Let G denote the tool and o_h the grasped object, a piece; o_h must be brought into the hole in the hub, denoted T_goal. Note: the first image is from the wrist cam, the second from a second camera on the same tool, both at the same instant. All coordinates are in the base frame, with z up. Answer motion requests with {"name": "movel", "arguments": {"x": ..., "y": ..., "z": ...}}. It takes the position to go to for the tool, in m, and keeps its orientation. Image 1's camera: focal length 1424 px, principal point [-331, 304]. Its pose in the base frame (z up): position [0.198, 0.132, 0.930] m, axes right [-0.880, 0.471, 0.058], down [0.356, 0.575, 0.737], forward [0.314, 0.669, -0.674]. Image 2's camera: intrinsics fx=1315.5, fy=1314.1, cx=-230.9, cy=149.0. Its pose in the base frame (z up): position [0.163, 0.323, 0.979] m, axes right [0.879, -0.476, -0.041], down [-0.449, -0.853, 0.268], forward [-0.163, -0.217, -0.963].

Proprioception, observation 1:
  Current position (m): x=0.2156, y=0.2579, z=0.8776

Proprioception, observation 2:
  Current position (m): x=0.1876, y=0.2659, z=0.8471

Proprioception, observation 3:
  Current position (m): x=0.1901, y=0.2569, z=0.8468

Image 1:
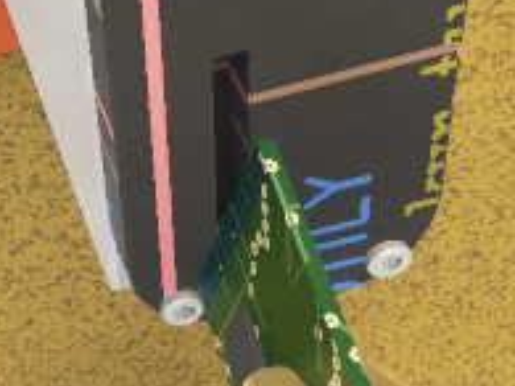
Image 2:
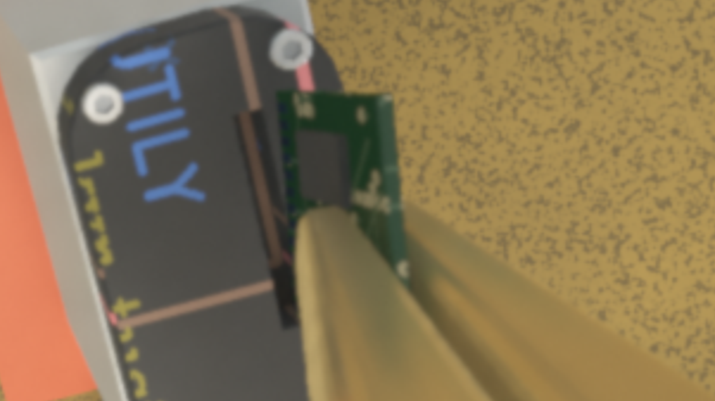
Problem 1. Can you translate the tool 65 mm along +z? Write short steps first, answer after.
Now at x=0.1901, y=0.2569, z=0.8468
Move by x=0.0000, y=0.0000, z=0.0650
x: 0.1901 + 0.0000 = 0.1901
y: 0.2569 + 0.0000 = 0.2569
z: 0.8468 + 0.0650 = 0.9118
=> {"name": "movel", "arguments": {"x": 0.1901, "y": 0.2569, "z": 0.9118}}
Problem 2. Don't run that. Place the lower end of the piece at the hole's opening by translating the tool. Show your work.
Now at x=0.1901, y=0.2569, z=0.8468
Move by x=-0.0022, y=-0.0030, z=-0.0042
x: 0.1901 - 0.0022 = 0.1879
y: 0.2569 - 0.0030 = 0.2539
z: 0.8468 - 0.0042 = 0.8426
=> {"name": "movel", "arguments": {"x": 0.1879, "y": 0.2539, "z": 0.8426}}
